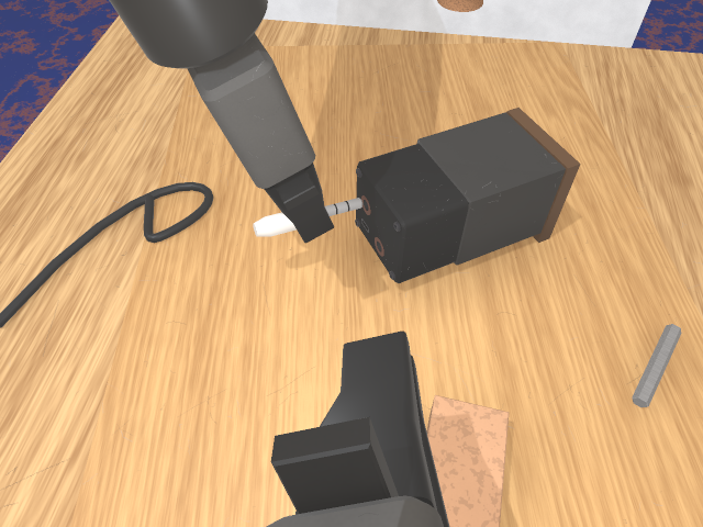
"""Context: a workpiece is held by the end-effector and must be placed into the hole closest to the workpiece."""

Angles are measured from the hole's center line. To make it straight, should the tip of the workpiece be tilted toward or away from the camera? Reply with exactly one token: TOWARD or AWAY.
TOWARD

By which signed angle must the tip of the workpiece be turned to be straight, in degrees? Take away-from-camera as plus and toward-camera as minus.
-3°

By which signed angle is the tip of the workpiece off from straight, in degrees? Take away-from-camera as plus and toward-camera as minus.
+3°

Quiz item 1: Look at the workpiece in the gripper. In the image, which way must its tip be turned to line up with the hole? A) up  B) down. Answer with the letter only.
A

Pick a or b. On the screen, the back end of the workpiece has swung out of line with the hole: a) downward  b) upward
b

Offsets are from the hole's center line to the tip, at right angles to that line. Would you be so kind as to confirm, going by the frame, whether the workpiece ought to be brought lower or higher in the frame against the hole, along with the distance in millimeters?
Lower, 2 mm

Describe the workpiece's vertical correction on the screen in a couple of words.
Move it down
